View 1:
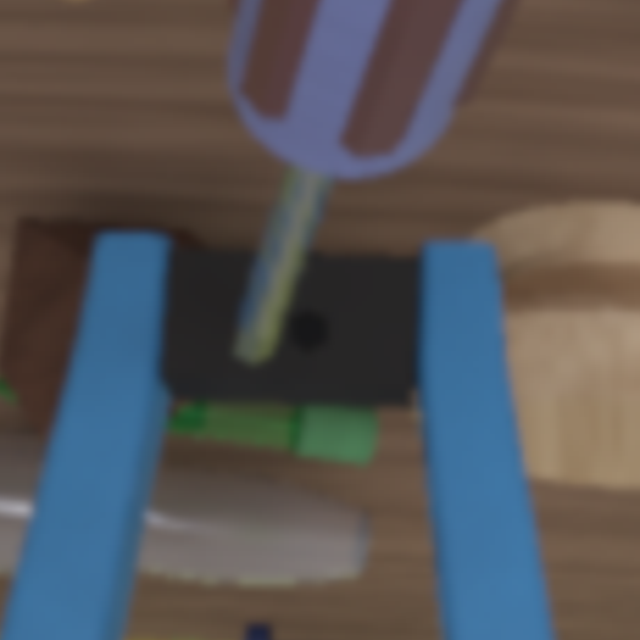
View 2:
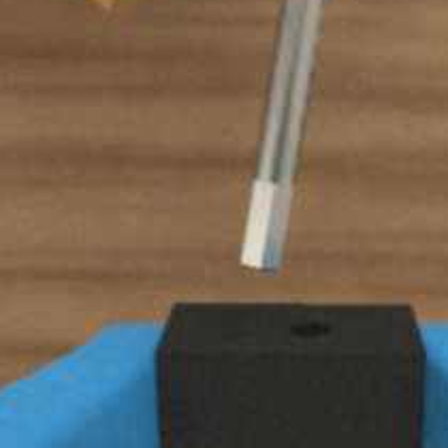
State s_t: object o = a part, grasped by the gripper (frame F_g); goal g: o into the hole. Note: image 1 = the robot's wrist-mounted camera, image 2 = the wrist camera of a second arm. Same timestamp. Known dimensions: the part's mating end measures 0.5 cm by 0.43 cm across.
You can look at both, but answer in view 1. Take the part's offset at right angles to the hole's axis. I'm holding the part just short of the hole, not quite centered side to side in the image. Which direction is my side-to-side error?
Leftward.

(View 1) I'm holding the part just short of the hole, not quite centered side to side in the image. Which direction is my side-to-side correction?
Rightward.

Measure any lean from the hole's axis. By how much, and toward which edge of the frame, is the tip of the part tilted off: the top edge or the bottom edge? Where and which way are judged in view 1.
6° toward the bottom edge

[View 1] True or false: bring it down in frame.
False

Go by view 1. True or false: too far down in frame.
True

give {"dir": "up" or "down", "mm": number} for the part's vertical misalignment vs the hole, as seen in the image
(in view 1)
{"dir": "down", "mm": 3.7}

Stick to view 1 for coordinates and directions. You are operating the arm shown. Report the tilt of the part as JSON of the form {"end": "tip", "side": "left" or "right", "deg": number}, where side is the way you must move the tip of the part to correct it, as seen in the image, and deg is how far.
{"end": "tip", "side": "right", "deg": 10}

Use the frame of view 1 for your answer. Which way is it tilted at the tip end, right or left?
left
